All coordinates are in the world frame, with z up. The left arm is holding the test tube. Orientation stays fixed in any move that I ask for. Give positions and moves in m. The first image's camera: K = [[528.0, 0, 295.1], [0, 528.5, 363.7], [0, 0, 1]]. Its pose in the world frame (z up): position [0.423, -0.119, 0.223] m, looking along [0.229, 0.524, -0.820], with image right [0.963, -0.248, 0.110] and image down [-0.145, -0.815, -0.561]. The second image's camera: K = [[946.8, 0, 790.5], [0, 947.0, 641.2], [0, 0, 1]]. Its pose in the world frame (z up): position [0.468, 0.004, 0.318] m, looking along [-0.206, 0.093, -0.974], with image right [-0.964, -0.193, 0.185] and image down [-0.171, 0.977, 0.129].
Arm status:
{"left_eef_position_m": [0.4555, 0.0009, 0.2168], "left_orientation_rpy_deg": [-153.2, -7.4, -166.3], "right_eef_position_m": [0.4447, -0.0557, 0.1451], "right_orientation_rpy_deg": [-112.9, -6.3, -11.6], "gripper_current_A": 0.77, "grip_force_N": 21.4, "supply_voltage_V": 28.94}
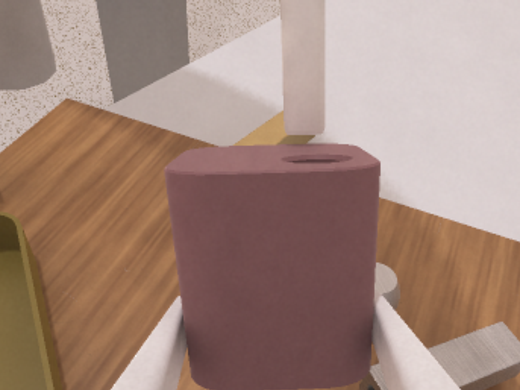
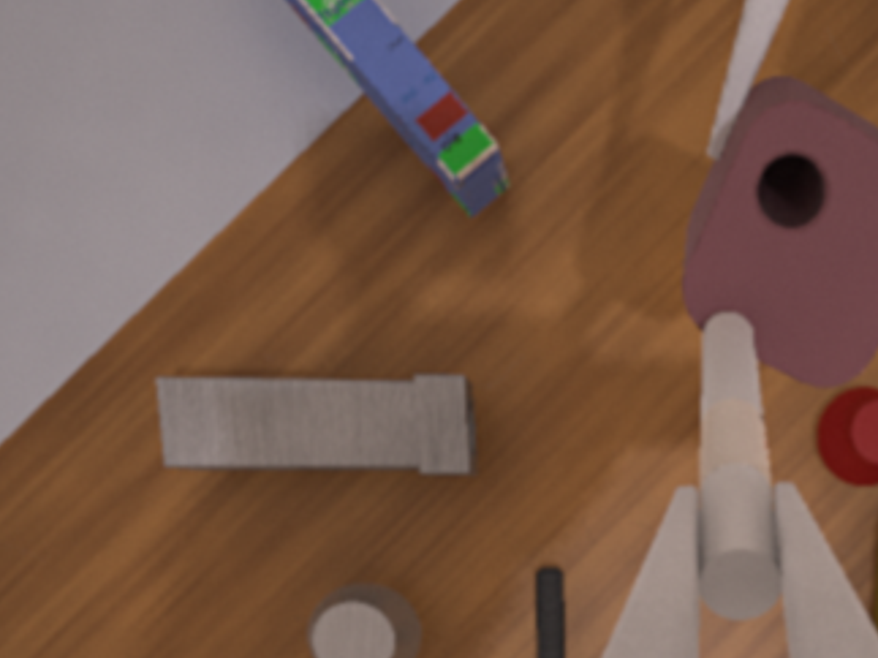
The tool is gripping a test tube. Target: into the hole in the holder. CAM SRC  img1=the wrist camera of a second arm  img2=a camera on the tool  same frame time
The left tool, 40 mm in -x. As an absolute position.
[0.4155, 0.0009, 0.2168]
